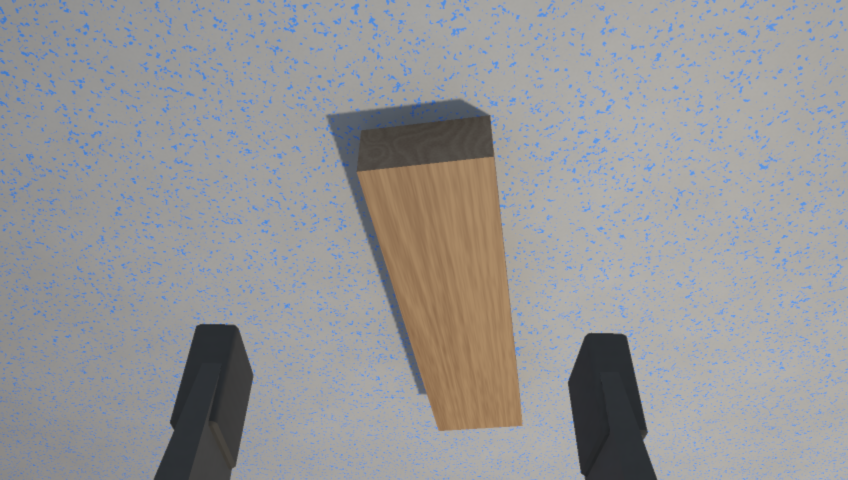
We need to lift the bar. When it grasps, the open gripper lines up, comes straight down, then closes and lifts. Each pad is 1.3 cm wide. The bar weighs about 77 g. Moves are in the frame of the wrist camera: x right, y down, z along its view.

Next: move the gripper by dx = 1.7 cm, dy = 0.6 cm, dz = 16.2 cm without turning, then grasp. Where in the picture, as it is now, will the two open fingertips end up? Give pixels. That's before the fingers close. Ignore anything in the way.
[394, 300] and [526, 303]

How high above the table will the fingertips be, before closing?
0.4 cm

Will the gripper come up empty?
No
